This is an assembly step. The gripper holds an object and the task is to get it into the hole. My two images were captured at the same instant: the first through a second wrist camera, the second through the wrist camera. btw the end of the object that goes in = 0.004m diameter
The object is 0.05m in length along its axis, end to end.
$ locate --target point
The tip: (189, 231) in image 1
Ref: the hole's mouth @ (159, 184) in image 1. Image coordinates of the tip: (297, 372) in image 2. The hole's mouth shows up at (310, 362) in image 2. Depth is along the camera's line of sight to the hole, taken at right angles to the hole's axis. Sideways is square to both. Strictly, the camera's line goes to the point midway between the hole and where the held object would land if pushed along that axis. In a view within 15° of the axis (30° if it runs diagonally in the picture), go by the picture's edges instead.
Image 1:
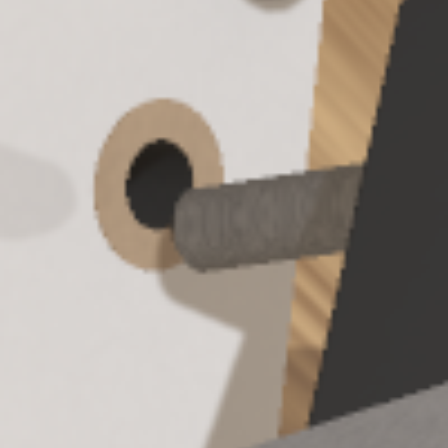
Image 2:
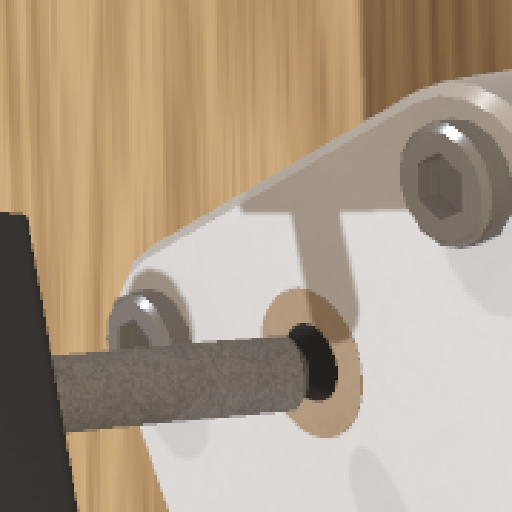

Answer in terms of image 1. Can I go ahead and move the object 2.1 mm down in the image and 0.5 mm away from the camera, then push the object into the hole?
No. That move goes the wrong way. Tilt the object's back end 11.7 deg down in the image and 9.6 deg toward the camera, pivoting on its tip. Shift the object 2.1 mm up in the image and 0.5 mm away from the camera. Then guide it straight in.
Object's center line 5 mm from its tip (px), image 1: (276, 219)
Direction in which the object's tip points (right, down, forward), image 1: [-0.89, 0.14, 0.44]
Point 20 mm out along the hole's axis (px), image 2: (27, 437)
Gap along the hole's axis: 3.0 mm
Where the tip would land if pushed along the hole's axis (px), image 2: (336, 361)
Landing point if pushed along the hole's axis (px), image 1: (146, 227)
